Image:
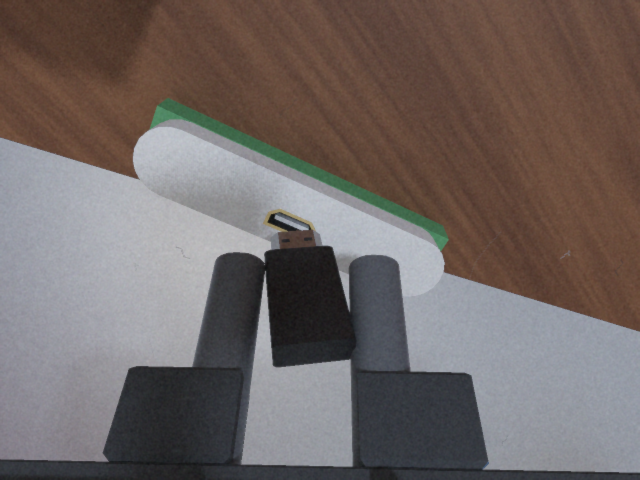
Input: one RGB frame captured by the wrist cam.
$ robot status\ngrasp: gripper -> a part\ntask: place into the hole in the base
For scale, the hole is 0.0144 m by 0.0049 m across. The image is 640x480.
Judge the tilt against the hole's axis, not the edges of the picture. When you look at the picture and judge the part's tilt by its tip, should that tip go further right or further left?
The tip should go further right.
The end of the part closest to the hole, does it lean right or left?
It leans left.
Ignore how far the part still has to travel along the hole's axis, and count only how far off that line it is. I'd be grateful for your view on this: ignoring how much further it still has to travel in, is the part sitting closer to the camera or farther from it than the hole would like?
closer
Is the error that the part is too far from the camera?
No
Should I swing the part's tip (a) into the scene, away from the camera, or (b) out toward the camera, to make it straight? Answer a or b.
a
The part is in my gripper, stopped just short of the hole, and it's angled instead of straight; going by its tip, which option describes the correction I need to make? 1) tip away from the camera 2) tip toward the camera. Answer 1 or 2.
1
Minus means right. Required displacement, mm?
1 mm
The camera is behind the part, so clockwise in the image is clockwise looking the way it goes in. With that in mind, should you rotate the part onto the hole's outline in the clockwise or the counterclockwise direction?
Rotate it in the clockwise direction.
